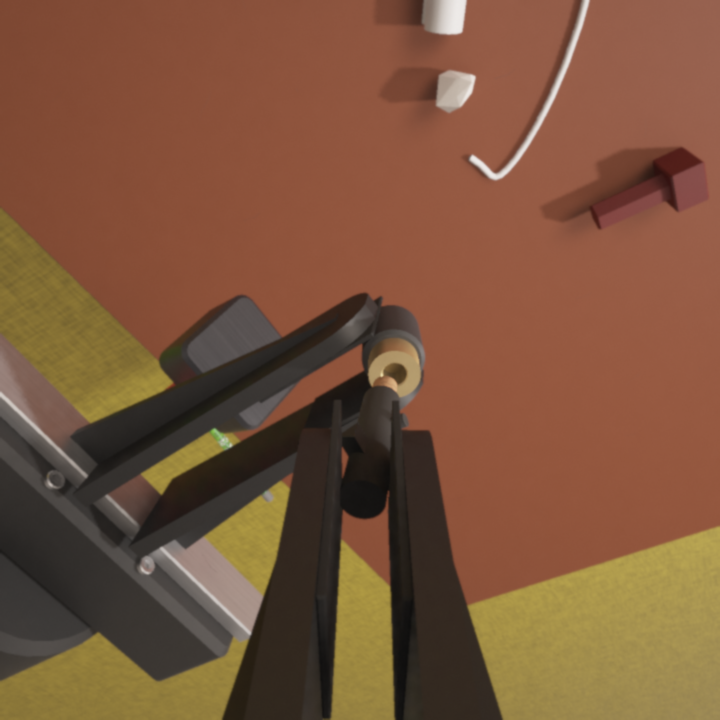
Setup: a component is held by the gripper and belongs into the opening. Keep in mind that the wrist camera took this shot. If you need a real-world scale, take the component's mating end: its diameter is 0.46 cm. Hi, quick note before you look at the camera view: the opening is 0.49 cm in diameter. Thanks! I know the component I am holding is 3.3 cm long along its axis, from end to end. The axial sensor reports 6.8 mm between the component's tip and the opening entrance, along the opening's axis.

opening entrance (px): (394, 374)
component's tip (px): (385, 386)
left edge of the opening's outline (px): (382, 375)
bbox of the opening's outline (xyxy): [382, 363, 406, 385]
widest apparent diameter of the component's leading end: 25 px
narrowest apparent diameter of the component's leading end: 21 px
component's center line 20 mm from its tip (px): (372, 446)
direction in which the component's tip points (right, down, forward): [0.13, -0.43, 0.89]
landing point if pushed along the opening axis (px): (384, 370)
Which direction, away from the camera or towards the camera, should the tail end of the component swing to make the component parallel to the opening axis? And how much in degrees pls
1 deg towards
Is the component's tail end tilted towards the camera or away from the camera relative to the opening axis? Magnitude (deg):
1 deg away
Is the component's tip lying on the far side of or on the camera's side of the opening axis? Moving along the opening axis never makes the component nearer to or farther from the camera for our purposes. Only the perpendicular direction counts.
camera's side
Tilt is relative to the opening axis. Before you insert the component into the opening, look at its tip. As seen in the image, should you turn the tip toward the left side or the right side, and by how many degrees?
The left side, 7 degrees
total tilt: 7 deg
